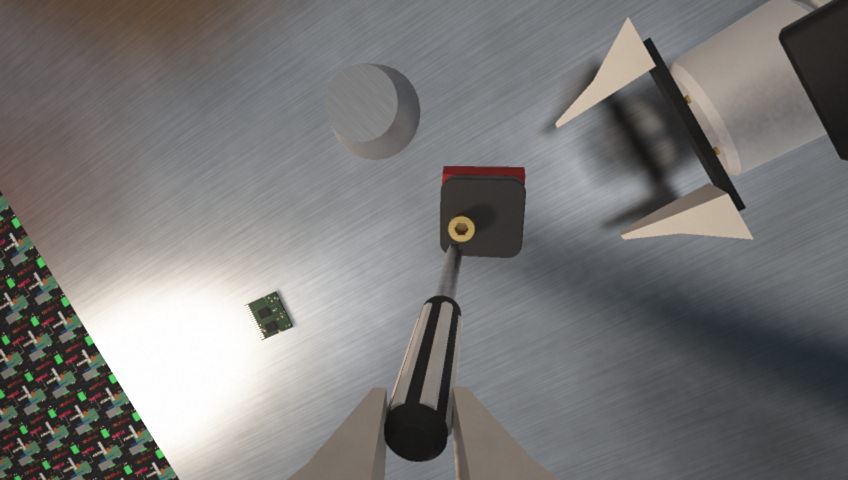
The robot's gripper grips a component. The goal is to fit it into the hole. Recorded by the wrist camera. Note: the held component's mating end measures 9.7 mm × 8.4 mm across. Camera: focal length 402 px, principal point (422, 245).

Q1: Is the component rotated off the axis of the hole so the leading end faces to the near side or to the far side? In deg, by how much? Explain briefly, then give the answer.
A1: Leading end at (455, 250)
50 mm back along its center line: (448, 280)
If it were straight, that would be at (448, 282)
The difference has a component of 2.1 px to the near side
At about 1.85 px/mm, that's 2.1 / 1.85 = 1.1 mm
Its rear end leans asin(1.1 / 50) = 1° that way, so its leading end points to the far side
Answer: 1° to the far side
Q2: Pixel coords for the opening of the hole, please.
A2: (461, 229)
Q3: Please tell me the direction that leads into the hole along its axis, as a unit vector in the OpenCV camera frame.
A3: [0.15, -0.31, 0.94]
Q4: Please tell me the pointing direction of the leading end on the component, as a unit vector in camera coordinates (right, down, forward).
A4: [0.14, -0.29, 0.95]
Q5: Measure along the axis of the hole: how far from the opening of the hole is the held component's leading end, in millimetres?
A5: Unclear from this far: roughly 24 to 55 mm. A closer look would settle it.
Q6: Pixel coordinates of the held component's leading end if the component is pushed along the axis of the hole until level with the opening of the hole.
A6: (459, 229)
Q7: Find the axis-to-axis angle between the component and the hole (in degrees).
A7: 1
